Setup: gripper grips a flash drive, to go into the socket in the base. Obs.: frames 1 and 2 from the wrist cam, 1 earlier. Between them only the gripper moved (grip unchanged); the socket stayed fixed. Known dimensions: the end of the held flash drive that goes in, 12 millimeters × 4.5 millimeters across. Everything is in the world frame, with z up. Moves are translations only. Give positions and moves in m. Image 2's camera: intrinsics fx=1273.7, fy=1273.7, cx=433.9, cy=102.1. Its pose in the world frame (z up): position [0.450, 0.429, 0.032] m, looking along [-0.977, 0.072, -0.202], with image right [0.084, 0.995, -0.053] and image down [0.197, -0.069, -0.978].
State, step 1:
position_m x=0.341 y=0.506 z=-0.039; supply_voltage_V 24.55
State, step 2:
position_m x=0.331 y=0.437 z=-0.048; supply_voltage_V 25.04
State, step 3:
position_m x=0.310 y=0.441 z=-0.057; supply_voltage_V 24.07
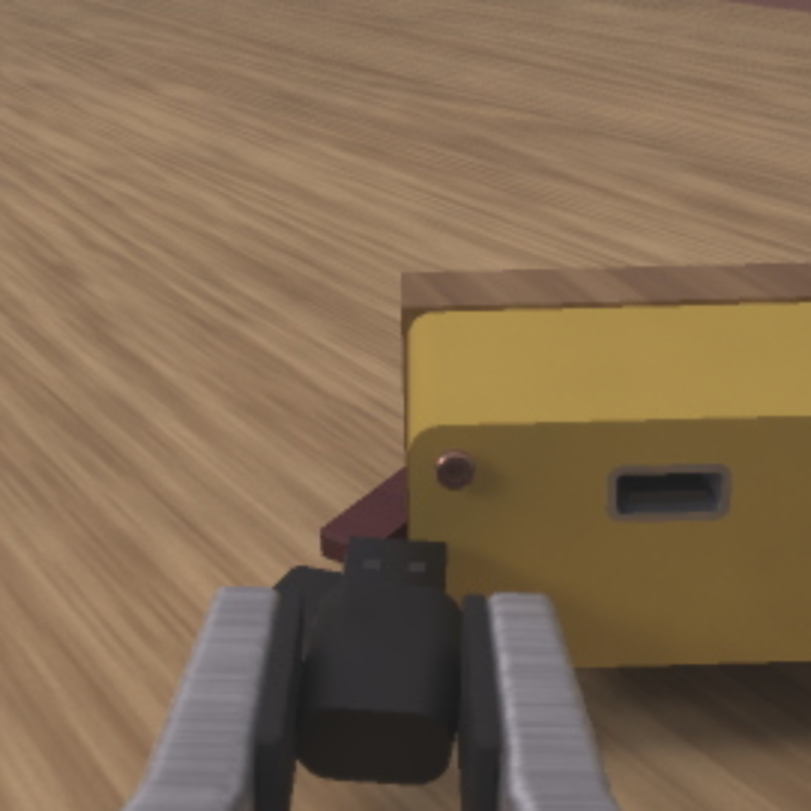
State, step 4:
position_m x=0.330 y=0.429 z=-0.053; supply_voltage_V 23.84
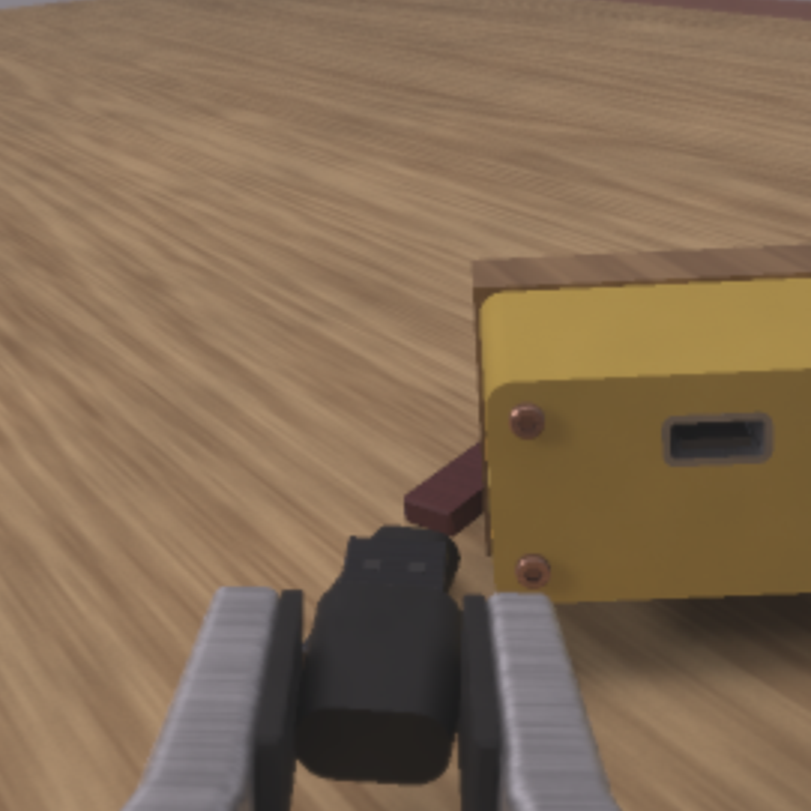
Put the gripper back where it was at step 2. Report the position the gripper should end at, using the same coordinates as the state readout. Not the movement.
x=0.331 y=0.437 z=-0.048
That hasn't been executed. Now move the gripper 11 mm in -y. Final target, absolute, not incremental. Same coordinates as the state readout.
x=0.330 y=0.418 z=-0.053
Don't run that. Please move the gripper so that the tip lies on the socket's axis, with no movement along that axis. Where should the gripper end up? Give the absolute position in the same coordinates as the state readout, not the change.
x=0.334 y=0.472 z=-0.051
